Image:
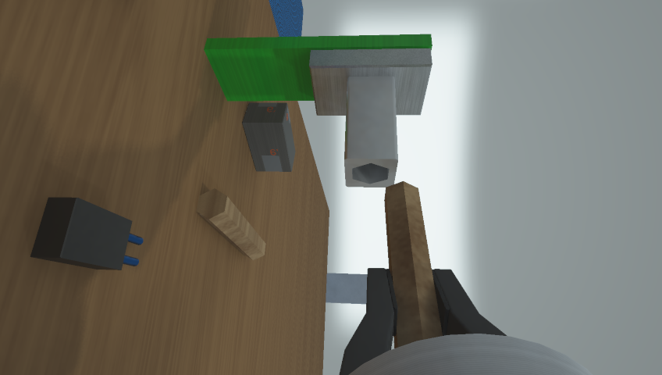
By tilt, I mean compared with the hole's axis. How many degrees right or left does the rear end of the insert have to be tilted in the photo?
2.1° left.
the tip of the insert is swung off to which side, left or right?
left
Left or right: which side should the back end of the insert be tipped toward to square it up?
Left
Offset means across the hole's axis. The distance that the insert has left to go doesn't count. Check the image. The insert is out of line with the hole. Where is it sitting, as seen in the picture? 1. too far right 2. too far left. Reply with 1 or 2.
1
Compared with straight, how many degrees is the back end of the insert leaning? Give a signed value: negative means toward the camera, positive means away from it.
-17.1°
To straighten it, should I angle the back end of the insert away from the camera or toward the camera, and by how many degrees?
Away from the camera, 17.1 degrees
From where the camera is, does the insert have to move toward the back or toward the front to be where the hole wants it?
front
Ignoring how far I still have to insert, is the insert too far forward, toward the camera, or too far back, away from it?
It's too far back.
